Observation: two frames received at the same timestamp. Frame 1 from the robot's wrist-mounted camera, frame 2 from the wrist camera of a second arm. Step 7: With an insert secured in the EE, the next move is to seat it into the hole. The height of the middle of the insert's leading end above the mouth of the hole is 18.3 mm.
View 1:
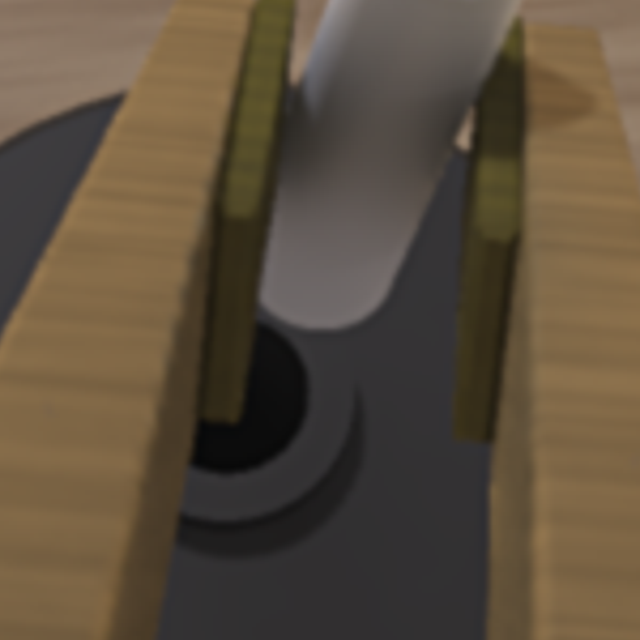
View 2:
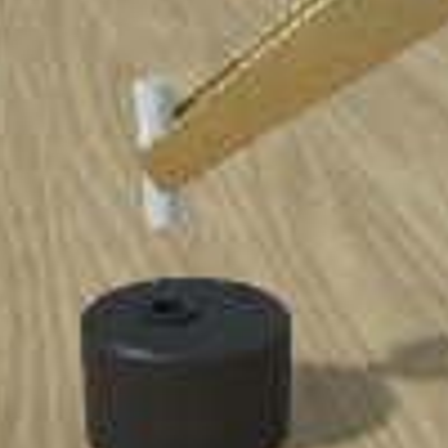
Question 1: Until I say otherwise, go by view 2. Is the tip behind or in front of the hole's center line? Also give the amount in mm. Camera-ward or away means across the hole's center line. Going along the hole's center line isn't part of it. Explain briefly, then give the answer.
View 2: tip at x=165, y=223, hole at x=169, y=306
View 1: tip at x=317, y=256, hole at x=228, y=393
Let g be the gap along the axis, d the offset away from view 2's camera, and s the offset to the right in view 2
s ≈ -0.4 mm
In view 2 it looks 18.4 mm out along the axis: 0.93 g + 0.38 d = 18.4
In view 1 it looks 3.7 mm across the axis (right is positive): 1.0 d + 0.09 s = 3.7
Solving: g = 18.3 mm, d = 3.7 mm
=> behind, 3.7 mm

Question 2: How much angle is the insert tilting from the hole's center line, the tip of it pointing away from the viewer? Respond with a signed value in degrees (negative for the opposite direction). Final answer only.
-8

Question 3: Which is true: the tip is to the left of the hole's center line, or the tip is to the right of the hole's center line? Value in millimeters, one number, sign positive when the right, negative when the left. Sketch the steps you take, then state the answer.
Tip at x=165, y=223, hole at x=169, y=306
Gap along the axis ≈ 18.3 mm
Pushed straight in, it lands at x=167, y=300
Its miss has a component of 1.8 px to the left
Scale that way ≈ 4.45 px/mm
Offset = 1.8 / 4.45 = 0.4 mm
=> -0.4
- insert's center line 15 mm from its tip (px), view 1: x=379, y=107
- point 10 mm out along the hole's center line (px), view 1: x=236, y=325
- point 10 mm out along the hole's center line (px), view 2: x=168, y=264
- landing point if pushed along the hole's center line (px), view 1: x=296, y=386

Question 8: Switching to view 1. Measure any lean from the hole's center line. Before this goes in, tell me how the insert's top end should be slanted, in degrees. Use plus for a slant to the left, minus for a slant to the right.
+7°
